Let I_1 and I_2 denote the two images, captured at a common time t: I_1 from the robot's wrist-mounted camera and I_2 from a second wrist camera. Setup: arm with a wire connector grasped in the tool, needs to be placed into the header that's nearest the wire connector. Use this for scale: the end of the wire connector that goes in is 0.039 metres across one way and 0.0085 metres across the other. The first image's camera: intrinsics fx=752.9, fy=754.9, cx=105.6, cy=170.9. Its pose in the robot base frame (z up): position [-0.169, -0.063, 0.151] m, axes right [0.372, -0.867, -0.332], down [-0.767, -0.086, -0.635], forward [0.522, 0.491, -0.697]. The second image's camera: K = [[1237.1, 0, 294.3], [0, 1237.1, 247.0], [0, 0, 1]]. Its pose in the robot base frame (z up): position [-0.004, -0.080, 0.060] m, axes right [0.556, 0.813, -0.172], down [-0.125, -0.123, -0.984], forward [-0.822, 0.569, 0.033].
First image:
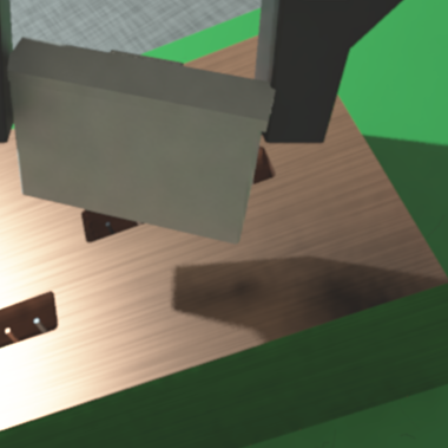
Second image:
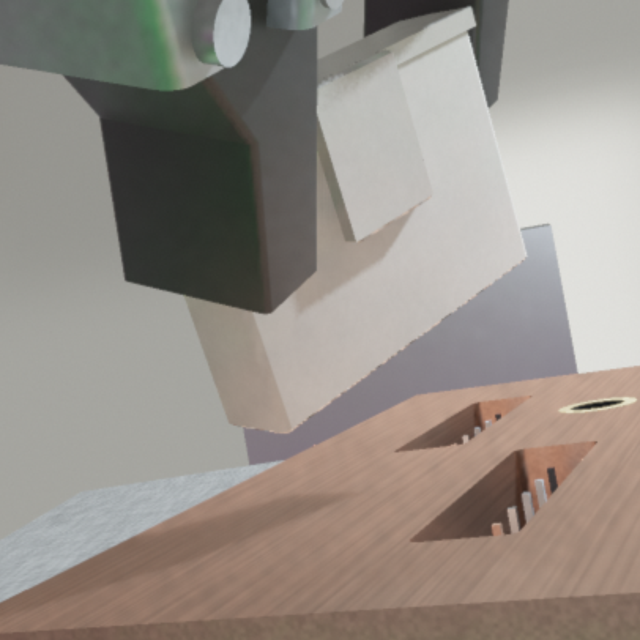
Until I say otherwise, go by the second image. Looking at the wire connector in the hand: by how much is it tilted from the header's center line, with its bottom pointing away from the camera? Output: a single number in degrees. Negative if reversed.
19
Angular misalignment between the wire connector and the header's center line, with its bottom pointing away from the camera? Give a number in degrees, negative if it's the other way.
19
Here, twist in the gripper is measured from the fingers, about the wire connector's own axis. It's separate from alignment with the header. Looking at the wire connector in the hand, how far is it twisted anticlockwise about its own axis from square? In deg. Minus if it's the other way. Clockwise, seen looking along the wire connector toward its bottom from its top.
-17
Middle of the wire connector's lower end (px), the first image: [132, 202]
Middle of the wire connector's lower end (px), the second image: [389, 335]
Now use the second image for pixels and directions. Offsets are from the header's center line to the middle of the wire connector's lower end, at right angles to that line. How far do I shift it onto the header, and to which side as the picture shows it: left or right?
9.5 mm to the right
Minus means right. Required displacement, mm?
-9.5 mm
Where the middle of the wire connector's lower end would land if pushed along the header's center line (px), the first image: [156, 250]
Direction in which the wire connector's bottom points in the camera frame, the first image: [0.00, 0.71, 0.70]
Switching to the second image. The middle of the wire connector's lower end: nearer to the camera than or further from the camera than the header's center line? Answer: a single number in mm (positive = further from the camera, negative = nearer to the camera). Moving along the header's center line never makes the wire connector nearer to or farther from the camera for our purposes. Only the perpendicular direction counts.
9.6
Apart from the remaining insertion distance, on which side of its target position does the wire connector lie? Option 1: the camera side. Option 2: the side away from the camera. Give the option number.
2
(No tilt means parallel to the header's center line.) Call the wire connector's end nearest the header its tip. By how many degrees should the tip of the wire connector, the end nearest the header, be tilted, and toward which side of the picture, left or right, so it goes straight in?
6° to the left
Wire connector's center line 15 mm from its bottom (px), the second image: [347, 198]
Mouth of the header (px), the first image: [175, 194]
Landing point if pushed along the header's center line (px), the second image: [415, 482]
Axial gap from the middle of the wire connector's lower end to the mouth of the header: 15.0 mm
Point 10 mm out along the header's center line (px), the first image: [161, 162]
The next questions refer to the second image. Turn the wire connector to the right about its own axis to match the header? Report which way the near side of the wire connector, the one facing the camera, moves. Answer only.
Yes
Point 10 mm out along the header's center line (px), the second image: [497, 377]
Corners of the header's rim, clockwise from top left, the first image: [80, 211], [263, 144], [277, 176], [86, 244]
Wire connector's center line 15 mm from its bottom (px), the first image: [134, 139]
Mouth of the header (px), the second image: [516, 484]
